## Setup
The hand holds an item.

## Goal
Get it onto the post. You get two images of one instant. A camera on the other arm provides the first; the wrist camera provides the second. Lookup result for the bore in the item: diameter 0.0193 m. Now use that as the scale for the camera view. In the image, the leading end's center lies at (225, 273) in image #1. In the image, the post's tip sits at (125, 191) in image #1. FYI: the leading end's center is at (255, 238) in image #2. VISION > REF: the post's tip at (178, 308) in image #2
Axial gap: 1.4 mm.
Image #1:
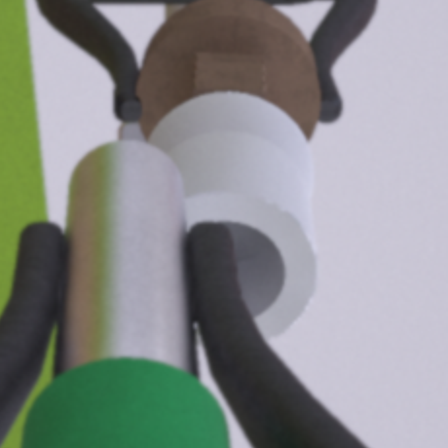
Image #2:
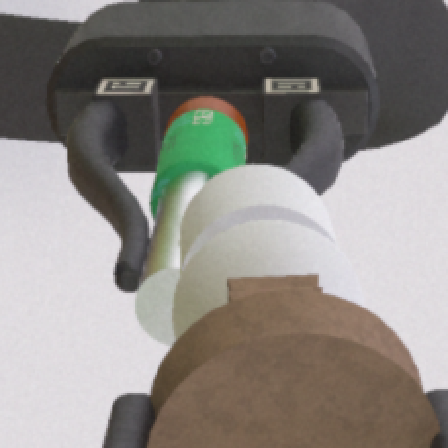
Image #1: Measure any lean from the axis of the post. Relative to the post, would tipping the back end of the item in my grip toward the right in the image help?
No
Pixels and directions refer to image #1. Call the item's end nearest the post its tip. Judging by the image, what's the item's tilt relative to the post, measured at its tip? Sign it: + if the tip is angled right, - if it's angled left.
-4.5°
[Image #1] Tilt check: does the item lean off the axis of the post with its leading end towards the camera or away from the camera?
towards
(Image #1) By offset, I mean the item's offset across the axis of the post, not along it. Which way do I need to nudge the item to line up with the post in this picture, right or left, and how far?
Left, 14.7 mm
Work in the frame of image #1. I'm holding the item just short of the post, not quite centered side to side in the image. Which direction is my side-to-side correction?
Leftward.
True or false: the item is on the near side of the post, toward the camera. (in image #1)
False
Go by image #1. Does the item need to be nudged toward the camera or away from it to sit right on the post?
Toward it
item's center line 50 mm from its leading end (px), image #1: (226, 146)
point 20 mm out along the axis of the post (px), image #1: (125, 135)
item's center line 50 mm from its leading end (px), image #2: (274, 350)
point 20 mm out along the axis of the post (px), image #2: (170, 354)
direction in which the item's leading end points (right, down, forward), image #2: [-0.09, -0.48, 0.87]
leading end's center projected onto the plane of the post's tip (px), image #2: (255, 235)
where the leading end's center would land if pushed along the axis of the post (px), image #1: (226, 278)
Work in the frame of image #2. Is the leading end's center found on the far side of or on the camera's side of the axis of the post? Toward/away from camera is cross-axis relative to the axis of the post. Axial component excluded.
camera's side
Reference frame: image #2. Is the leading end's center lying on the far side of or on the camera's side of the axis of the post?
camera's side
